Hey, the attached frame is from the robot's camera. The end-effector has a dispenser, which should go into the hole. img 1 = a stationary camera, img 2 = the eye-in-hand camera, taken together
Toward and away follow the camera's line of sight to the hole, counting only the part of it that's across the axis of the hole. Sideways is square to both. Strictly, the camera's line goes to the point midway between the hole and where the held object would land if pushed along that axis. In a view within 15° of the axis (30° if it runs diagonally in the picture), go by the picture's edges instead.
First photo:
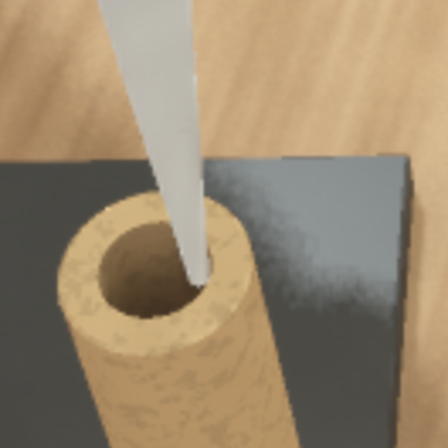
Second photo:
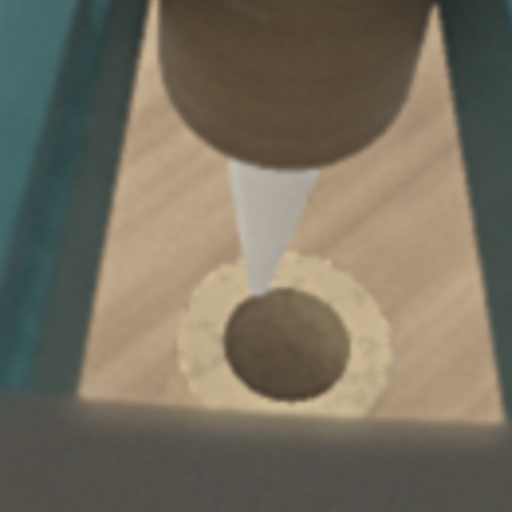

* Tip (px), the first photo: [199, 278]
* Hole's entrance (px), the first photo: [155, 269]
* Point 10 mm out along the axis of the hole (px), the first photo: [139, 216]
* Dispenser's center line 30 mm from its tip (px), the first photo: [158, 67]
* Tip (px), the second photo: [259, 285]
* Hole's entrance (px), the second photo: [286, 344]
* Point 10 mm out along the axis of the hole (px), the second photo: [303, 296]
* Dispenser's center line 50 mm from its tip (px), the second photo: [288, 44]
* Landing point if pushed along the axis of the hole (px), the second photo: [256, 294]
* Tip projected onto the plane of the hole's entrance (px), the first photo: [202, 289]
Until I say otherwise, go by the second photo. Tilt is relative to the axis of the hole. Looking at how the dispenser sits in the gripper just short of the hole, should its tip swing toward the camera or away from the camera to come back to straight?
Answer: Its tip should swing 9.7° toward the camera.
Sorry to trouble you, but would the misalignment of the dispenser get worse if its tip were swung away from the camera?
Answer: Yes
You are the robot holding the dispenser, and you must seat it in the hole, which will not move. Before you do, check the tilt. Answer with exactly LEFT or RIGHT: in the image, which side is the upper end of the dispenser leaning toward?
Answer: LEFT
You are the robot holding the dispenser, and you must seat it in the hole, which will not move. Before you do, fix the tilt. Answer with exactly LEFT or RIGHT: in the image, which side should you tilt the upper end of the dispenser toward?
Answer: RIGHT
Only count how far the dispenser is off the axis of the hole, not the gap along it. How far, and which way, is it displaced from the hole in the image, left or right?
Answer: 4.1 mm left
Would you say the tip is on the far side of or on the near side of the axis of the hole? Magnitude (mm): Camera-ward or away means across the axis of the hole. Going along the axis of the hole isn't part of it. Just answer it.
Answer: Far side, 3.9 mm
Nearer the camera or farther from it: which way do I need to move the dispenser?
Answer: Nearer the camera.
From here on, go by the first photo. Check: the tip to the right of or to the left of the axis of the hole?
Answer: Right
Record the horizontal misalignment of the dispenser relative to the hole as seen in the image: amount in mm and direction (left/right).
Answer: 4.0 mm right
